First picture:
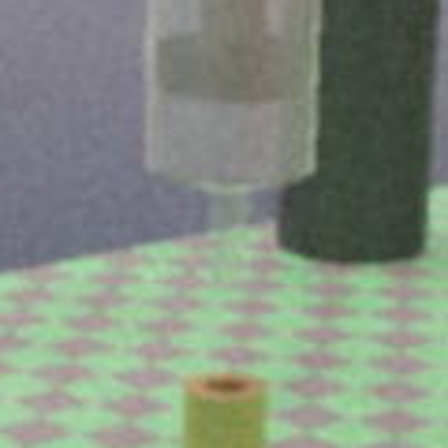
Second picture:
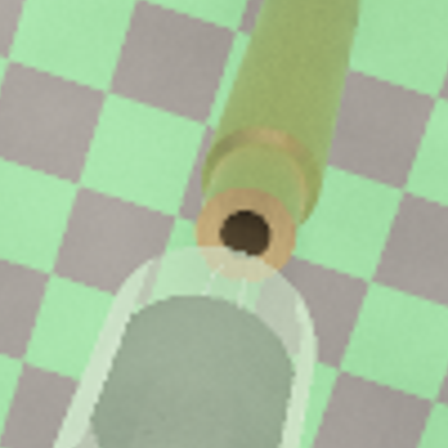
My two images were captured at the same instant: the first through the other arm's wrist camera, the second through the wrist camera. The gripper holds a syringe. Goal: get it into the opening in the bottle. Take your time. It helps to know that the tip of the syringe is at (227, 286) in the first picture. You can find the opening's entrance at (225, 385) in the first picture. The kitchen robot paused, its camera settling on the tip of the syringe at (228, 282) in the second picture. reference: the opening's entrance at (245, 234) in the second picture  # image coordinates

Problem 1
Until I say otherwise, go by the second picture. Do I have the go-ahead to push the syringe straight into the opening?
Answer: Yes. It's lined up and straight, so guide it straight in.
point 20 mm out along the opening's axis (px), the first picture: (228, 249)
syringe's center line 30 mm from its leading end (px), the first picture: (232, 72)
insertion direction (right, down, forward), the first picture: [0.00, 0.95, 0.31]
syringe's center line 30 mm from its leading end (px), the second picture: (194, 395)
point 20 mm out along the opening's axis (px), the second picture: (226, 299)
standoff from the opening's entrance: 14.7 mm
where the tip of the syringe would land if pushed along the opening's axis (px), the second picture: (242, 235)
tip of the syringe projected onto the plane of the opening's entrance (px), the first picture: (225, 386)
